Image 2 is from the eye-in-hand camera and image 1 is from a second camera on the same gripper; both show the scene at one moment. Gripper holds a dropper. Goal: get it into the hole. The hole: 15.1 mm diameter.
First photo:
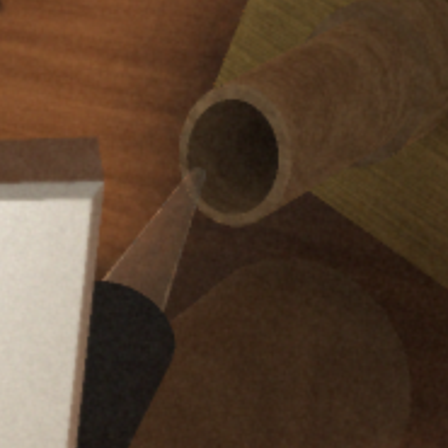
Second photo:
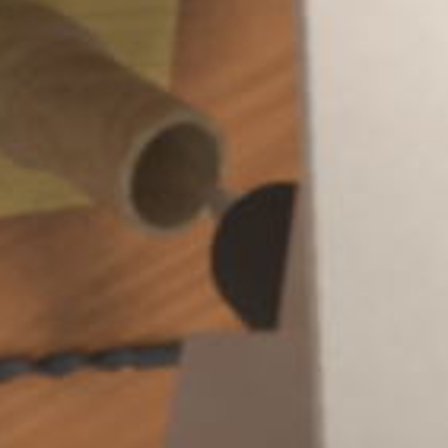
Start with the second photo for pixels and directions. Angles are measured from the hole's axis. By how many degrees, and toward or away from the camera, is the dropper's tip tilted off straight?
24 degrees, away from the camera.
